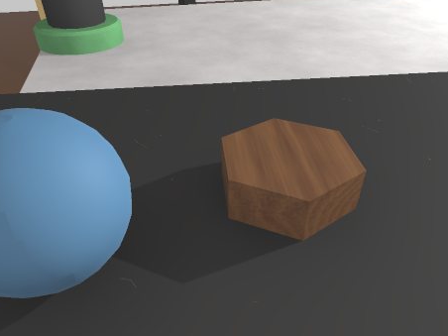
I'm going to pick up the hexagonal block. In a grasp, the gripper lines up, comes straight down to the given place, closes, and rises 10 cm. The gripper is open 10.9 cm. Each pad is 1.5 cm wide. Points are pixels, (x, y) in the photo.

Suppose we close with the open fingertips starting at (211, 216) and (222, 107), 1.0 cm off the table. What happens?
A finger catches its edge, and pushes it aside.
